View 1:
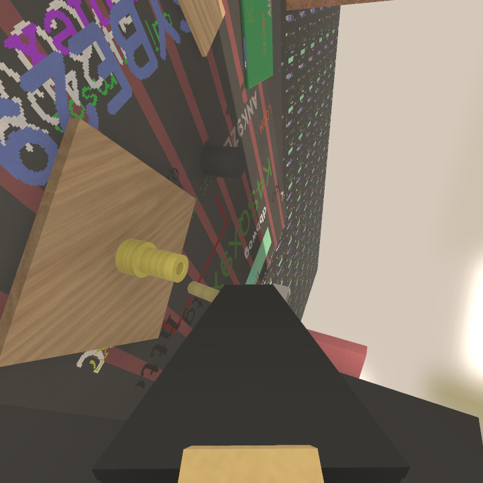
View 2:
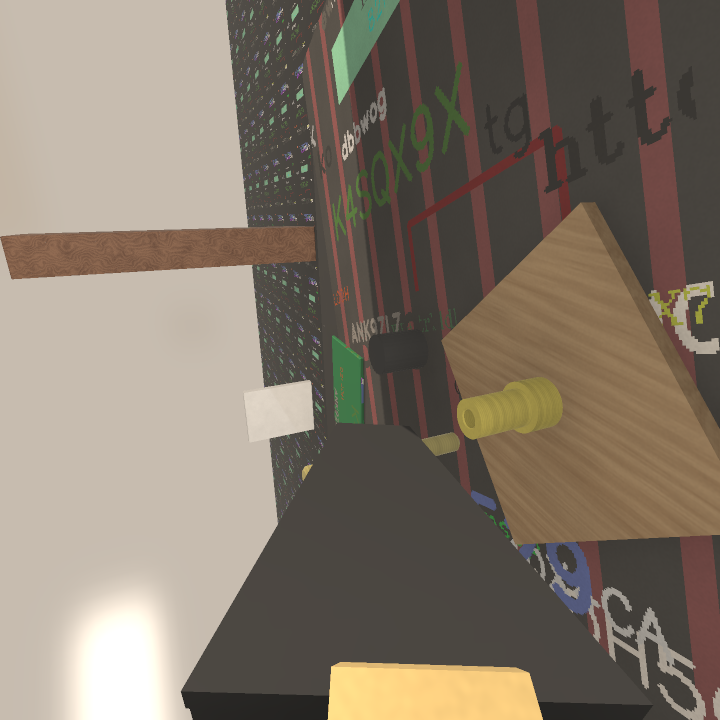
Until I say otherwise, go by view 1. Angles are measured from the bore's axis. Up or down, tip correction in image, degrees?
Down 5°
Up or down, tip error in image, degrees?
Up 5°
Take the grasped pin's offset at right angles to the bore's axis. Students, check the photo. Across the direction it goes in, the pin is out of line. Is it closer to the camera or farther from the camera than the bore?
Closer
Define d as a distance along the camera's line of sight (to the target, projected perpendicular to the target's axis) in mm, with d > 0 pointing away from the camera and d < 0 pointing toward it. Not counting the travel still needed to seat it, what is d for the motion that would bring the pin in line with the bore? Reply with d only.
5
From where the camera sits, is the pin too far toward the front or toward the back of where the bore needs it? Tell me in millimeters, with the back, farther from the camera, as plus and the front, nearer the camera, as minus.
-5 mm
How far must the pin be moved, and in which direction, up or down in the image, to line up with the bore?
6 mm up
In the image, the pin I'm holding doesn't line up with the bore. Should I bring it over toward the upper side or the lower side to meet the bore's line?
upper
